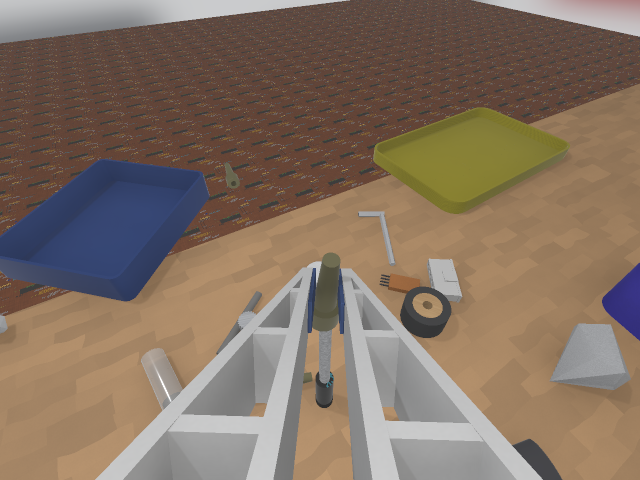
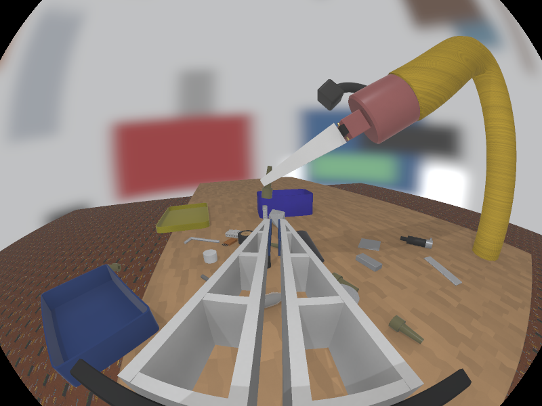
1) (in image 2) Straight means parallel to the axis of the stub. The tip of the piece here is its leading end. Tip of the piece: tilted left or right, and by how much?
Left by 8°
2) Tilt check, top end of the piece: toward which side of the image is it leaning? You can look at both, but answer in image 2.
Right
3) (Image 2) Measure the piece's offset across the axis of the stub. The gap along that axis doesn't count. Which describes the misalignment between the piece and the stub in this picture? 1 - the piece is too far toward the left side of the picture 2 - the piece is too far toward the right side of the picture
2
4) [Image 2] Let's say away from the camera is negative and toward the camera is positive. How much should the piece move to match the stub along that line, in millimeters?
-2.0 mm
